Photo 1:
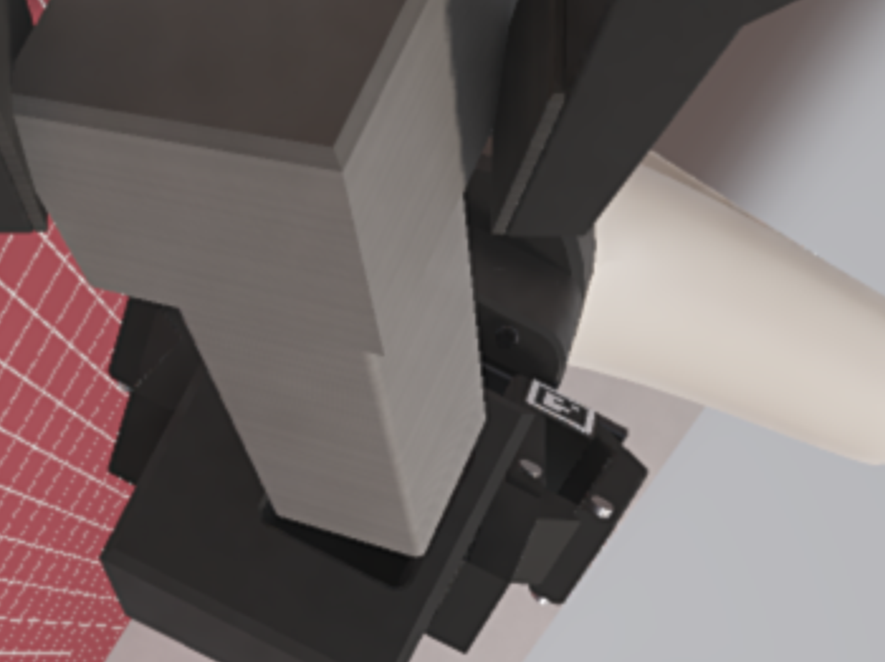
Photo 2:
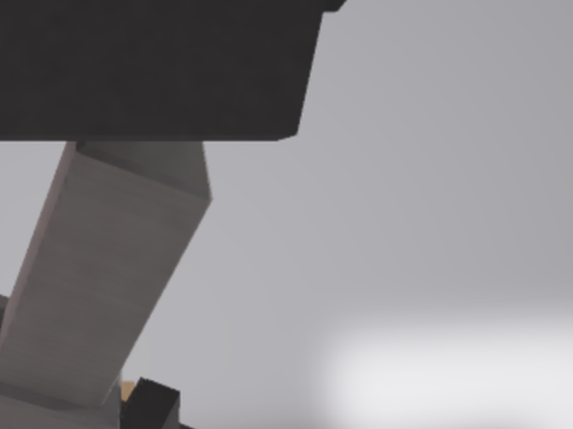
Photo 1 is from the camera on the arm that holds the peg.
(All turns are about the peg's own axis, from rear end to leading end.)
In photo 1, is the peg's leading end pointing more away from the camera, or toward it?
away

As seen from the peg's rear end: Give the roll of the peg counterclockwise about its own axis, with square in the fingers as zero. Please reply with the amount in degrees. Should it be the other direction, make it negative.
-25

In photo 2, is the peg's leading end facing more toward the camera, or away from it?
toward

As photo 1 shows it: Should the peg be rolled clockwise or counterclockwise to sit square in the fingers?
counterclockwise

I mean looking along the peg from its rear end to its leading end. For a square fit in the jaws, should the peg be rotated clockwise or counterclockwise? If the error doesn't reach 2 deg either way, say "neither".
counterclockwise

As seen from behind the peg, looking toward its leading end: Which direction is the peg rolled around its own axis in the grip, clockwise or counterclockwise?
clockwise
